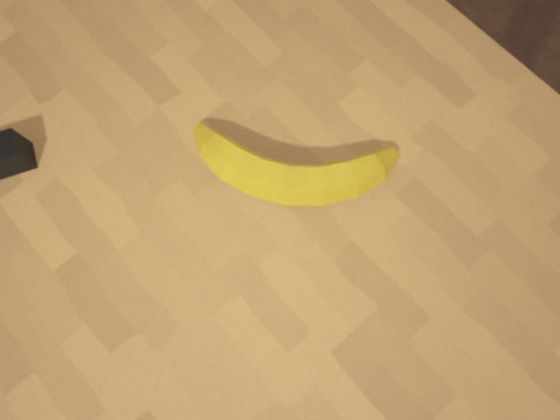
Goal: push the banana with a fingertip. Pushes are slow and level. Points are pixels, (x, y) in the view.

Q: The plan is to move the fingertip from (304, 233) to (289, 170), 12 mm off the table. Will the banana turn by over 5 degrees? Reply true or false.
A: false
